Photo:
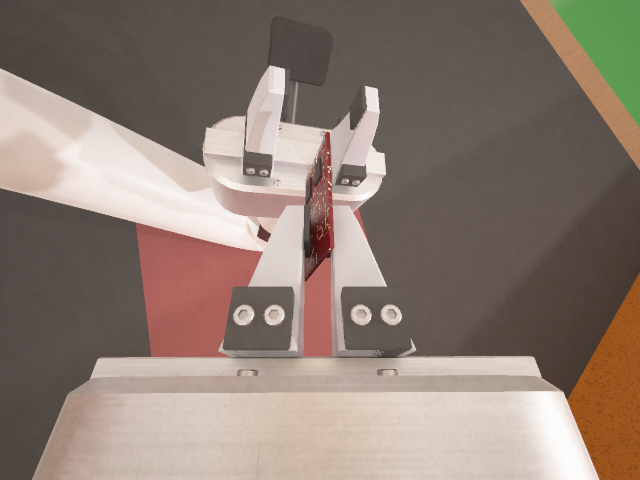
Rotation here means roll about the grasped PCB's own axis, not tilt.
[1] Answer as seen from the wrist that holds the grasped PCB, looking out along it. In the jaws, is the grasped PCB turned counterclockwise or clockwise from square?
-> clockwise

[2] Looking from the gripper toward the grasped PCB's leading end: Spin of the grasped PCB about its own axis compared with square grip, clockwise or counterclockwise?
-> clockwise

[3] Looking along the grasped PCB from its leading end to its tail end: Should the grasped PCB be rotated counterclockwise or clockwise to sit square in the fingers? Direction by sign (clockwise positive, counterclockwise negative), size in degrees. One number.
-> 19

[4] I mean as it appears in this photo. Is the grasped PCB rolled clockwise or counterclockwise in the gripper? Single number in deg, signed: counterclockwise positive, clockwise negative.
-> -19

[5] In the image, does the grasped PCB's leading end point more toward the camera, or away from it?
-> away
